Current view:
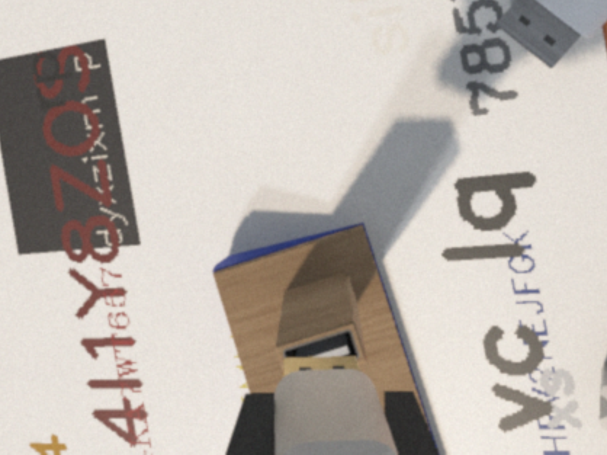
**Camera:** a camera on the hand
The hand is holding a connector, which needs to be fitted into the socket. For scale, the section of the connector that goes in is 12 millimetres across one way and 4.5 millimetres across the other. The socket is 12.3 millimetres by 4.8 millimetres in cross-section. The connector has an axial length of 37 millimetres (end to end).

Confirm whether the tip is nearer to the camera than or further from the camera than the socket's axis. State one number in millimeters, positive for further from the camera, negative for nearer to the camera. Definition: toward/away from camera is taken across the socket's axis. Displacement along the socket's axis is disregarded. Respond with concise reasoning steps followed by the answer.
Tip at [320, 370], socket at [320, 354]
Gap along the axis ≈ 11.3 mm
Pushed straight in, it lands at [319, 348]
Its miss has a component of 6.2 px nearer to the camera
Scale that way ≈ 5.74 px/mm
Offset = 6.2 / 5.74 = 1.1 mm
Answer: -1.1
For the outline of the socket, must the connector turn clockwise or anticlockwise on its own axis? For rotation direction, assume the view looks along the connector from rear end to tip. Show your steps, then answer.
Across its tip, its midline runs from [283, 371] to [356, 369]
Matched to the socket, that would run from [285, 381] to [354, 358]
So it's rolled about 16° clockwise
Answer: anticlockwise
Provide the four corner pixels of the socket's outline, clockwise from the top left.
[284, 351], [349, 330], [358, 357], [292, 377]
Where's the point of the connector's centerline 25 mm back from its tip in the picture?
[331, 435]
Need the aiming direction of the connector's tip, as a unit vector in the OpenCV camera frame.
[0.00, 0.07, 1.00]
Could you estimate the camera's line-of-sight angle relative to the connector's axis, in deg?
19°
